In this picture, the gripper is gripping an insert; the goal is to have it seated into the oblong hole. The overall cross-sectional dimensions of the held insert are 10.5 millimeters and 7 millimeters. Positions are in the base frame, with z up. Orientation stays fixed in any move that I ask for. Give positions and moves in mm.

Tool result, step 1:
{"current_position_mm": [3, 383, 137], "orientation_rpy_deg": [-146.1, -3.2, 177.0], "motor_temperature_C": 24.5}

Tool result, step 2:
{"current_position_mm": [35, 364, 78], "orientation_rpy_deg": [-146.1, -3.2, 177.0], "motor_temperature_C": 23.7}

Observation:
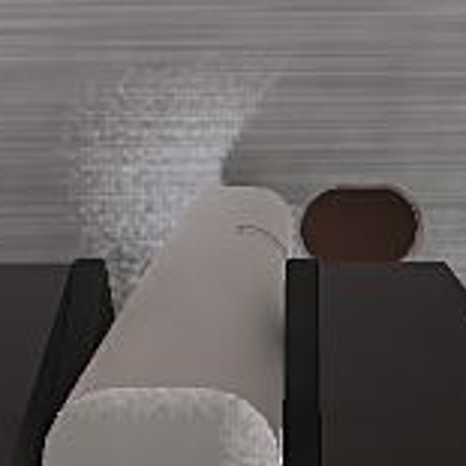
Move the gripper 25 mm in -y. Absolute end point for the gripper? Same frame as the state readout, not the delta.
[35, 339, 78]

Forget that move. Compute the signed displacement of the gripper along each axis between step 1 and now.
[32, -19, -59]

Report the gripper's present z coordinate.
78
